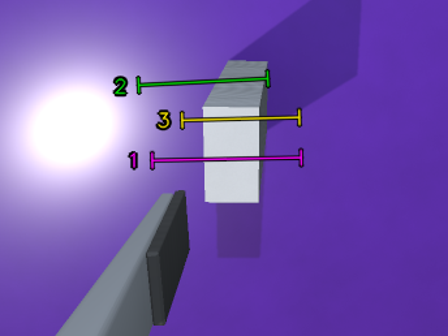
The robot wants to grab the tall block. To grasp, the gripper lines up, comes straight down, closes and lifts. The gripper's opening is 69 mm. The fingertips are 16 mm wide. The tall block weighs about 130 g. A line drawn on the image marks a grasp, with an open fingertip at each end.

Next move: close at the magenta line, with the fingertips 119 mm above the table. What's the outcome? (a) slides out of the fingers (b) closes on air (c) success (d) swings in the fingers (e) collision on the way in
b
